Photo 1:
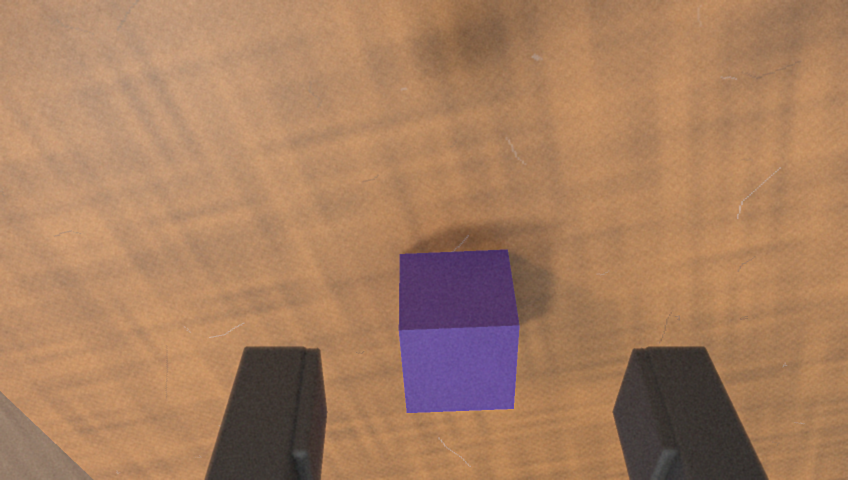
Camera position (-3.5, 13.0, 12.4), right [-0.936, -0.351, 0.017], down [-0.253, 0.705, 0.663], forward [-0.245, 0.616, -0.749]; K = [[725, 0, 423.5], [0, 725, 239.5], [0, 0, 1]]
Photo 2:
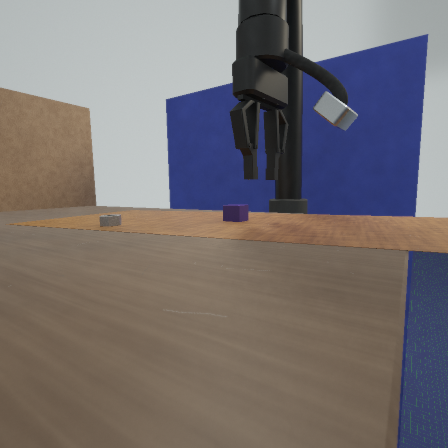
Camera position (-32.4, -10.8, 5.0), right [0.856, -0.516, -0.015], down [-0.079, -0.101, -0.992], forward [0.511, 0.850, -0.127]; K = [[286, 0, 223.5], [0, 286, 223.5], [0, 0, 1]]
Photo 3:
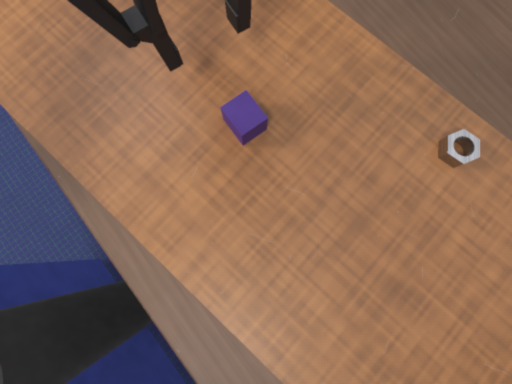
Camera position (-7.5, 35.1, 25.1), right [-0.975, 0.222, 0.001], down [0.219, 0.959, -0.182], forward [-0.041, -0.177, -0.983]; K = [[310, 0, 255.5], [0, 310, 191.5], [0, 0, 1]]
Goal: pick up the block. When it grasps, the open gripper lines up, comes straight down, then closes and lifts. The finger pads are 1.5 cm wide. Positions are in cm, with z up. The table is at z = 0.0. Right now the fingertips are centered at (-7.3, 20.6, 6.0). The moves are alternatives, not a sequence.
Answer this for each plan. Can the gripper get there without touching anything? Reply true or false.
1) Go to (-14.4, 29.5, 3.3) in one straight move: true
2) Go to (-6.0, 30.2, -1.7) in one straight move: false
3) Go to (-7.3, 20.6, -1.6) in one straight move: false
